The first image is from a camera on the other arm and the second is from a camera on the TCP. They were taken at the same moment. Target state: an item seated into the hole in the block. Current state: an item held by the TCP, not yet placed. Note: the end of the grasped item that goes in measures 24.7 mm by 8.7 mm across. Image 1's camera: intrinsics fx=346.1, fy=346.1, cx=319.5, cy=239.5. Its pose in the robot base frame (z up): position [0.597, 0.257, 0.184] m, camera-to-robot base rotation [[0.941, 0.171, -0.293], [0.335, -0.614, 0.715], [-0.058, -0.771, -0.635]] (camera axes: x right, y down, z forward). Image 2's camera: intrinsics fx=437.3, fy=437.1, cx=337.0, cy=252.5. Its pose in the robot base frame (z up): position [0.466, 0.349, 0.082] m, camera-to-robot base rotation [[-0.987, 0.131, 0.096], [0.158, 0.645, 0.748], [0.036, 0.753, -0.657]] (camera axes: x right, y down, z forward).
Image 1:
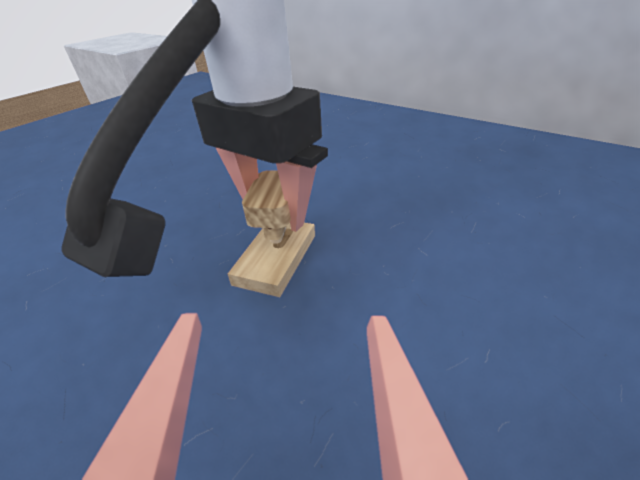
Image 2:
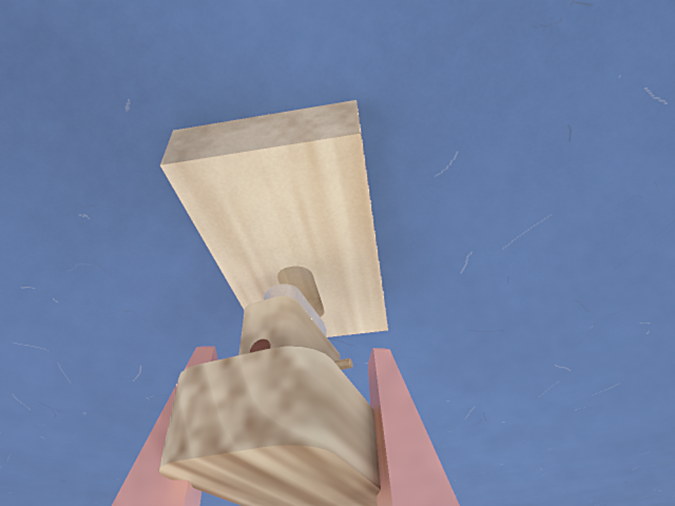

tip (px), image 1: (278, 233)
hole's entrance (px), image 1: (283, 238)
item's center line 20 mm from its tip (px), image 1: (275, 212)
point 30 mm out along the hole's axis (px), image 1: (278, 206)
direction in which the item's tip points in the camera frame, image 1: [0.05, 0.77, 0.63]
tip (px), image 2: (297, 310)
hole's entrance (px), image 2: (302, 295)
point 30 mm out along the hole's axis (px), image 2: (299, 402)
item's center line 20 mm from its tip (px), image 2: (294, 386)
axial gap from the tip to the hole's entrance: 8.6 mm
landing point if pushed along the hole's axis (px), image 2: (297, 283)
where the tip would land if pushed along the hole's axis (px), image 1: (280, 242)
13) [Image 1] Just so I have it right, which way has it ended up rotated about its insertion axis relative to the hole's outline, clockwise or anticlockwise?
Anticlockwise
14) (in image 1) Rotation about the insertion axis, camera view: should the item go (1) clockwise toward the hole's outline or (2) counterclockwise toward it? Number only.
1
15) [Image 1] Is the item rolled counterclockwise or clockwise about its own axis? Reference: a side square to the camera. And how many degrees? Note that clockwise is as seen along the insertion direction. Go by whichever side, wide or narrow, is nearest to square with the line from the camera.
19° clockwise
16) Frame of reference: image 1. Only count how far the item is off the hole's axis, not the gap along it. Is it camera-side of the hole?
Yes.
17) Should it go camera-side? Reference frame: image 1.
No.
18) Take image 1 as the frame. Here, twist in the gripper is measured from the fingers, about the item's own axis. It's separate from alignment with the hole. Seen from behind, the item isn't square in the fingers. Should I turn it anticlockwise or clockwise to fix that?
clockwise
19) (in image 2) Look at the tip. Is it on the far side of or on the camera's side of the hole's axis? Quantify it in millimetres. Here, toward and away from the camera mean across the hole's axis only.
5.3 mm to the camera's side
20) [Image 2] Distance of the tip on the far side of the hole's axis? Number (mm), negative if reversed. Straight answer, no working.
-5.3
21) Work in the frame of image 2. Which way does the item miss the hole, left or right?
left
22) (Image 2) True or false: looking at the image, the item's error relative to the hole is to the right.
False
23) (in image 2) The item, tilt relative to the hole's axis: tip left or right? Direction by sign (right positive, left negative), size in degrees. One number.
0
